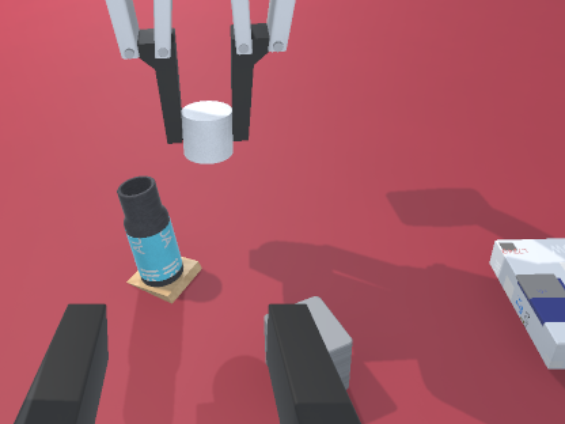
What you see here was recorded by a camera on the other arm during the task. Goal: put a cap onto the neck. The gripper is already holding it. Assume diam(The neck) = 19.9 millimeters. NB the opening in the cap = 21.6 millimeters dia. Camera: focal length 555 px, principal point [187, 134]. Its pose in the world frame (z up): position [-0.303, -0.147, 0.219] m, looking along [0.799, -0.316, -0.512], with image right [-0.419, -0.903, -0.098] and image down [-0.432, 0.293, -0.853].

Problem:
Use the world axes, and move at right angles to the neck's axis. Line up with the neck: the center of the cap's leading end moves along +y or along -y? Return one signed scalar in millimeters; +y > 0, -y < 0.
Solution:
41
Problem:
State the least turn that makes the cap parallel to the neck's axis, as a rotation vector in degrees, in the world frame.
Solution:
[-9, 4, 1]
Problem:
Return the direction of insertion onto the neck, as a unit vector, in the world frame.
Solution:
[-0.13, -0.08, -0.99]
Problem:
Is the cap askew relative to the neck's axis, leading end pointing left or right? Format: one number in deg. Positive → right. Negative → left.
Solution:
-9
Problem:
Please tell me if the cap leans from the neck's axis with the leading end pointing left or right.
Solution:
Left
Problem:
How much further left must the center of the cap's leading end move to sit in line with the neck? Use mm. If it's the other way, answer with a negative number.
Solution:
40
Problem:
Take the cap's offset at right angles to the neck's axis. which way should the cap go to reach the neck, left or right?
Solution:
left
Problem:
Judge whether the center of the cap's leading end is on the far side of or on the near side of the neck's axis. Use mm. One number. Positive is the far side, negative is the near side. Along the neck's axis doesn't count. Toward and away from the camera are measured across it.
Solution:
10
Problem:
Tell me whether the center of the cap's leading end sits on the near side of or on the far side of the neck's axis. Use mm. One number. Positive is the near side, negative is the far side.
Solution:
-10
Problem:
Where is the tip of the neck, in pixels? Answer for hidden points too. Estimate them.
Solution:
[136, 186]
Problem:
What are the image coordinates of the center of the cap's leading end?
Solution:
[208, 152]
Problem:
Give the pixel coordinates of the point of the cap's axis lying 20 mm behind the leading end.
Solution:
[206, 117]
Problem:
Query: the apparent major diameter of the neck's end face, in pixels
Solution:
40 px
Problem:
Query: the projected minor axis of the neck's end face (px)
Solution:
19 px
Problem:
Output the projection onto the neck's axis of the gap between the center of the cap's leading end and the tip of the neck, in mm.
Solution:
2 mm
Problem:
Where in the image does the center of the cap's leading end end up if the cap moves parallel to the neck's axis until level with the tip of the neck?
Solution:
[209, 156]
